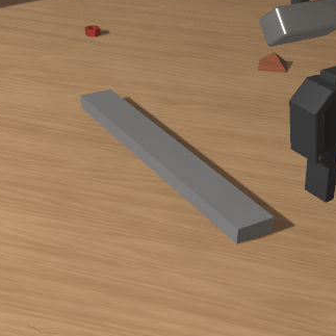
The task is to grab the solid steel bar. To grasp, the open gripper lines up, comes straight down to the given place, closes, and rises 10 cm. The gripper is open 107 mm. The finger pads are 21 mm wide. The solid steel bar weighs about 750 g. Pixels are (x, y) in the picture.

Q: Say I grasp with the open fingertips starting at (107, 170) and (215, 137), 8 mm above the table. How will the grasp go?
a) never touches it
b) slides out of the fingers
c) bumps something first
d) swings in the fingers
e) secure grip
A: e
